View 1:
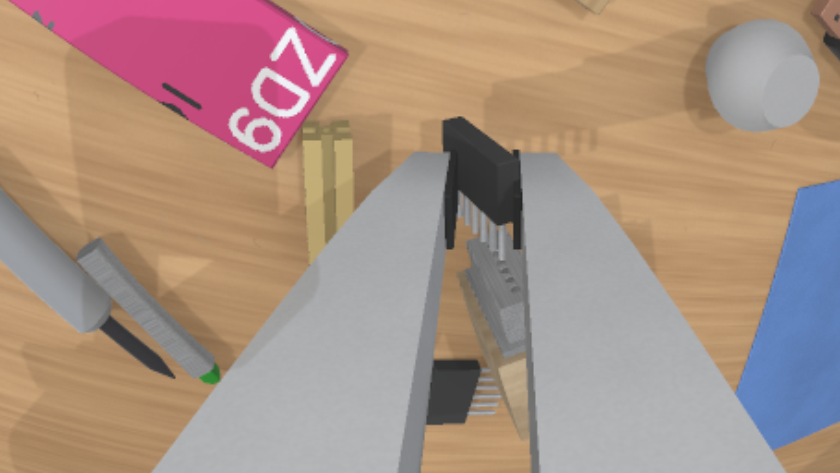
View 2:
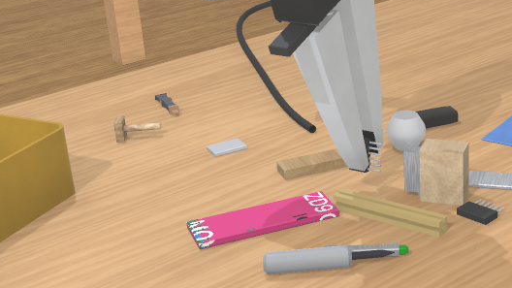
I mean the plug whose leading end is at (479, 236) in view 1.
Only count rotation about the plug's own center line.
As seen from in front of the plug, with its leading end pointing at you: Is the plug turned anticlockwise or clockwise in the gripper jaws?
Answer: Clockwise

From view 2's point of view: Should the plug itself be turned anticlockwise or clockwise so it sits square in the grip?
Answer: Anticlockwise

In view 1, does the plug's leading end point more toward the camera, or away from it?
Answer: Away

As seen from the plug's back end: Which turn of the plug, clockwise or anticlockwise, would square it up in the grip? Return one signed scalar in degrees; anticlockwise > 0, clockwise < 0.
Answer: -30
